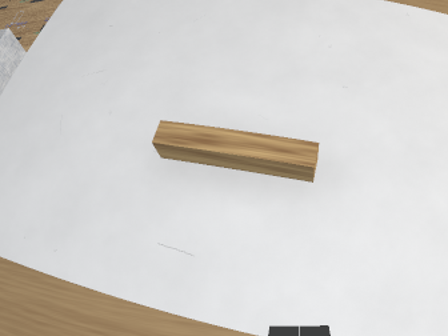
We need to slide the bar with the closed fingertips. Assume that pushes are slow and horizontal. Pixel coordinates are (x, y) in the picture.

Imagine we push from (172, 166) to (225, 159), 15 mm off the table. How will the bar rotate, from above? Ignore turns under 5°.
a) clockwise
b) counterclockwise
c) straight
c
